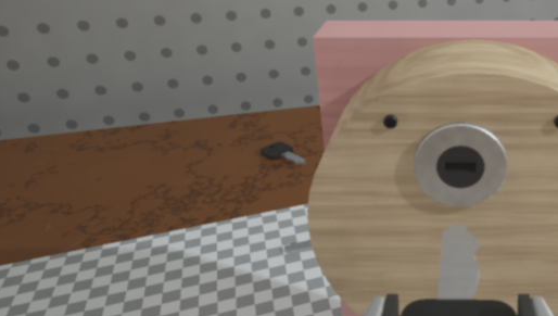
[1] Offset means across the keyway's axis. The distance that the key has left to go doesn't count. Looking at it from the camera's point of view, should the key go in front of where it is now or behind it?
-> behind
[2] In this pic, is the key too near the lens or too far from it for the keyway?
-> Too near
